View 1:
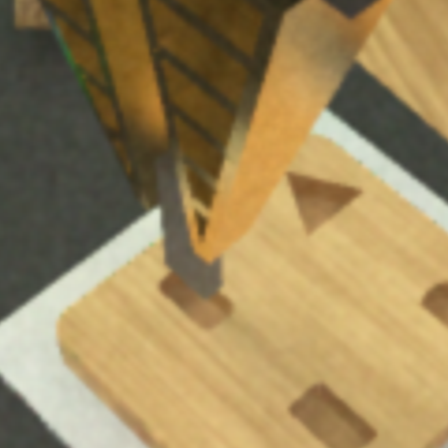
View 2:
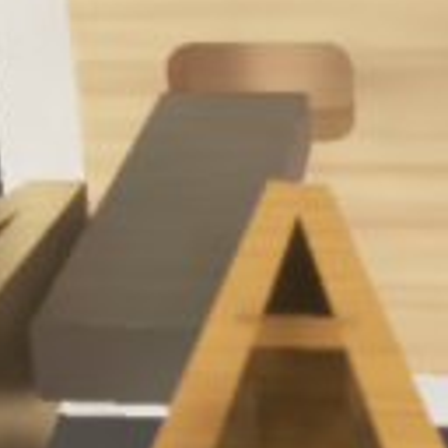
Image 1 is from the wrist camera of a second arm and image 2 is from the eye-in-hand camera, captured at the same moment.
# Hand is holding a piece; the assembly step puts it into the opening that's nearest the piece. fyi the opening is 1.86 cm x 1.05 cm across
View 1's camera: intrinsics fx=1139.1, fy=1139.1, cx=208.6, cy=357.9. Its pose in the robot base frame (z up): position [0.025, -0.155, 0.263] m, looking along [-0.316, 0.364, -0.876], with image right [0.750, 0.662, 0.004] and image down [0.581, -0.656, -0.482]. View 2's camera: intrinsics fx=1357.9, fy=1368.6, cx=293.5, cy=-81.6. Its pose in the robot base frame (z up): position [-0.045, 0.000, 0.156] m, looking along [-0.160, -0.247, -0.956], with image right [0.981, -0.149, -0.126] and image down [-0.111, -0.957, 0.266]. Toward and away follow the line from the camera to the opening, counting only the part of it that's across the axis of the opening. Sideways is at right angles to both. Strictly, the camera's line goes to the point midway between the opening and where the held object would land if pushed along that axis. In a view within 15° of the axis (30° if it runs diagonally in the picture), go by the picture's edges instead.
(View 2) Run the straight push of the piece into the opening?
Yes. It's lined up and straight, so slide it straight in.
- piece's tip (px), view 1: [193, 274]
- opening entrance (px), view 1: [195, 296]
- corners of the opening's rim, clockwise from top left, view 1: [153, 285], [185, 260], [238, 308], [206, 334]
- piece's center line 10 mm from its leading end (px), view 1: [192, 250]
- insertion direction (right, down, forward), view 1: [0.00, 0.48, 0.88]
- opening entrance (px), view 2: [260, 92]
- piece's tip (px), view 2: [235, 121]
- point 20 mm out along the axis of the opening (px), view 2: [224, 185]
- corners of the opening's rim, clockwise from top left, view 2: [163, 43], [351, 41], [356, 142], [172, 141]
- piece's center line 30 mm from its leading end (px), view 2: [161, 300]
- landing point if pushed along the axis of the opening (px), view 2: [249, 88]
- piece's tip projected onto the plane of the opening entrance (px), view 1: [194, 292]
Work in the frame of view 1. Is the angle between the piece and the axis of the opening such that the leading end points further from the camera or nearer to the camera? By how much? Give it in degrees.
0°
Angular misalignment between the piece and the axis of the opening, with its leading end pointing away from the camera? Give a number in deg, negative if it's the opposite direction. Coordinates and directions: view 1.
0
